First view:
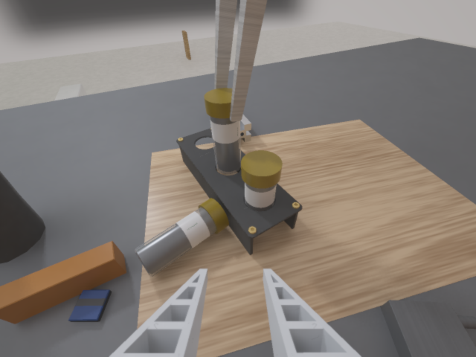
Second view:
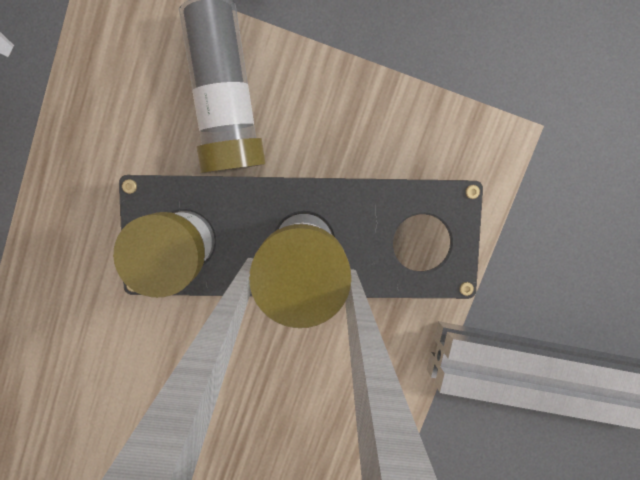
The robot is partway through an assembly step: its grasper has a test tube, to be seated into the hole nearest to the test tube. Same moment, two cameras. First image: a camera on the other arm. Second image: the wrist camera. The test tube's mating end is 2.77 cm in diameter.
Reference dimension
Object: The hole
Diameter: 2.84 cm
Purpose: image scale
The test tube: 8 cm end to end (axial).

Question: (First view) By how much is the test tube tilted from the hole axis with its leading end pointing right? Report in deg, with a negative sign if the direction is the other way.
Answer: 0.0
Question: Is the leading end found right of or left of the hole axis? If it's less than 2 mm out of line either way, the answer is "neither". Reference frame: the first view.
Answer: neither
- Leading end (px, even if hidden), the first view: (228, 166)
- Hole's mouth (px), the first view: (228, 166)
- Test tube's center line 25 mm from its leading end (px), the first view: (227, 147)
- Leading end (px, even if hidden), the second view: (304, 241)
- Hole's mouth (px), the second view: (304, 241)
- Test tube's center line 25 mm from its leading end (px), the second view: (303, 250)
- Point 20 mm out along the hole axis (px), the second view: (303, 248)
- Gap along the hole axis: 0.2 mm
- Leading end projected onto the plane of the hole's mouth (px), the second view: (304, 241)
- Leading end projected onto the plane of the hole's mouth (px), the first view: (228, 166)
